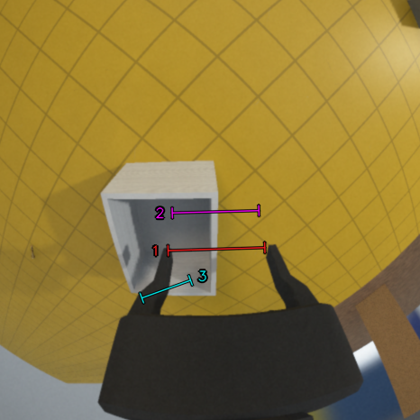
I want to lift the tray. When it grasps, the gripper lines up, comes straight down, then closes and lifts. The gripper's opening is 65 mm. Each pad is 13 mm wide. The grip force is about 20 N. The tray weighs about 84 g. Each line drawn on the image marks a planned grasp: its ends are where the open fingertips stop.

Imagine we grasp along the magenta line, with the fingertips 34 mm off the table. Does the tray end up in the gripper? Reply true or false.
true
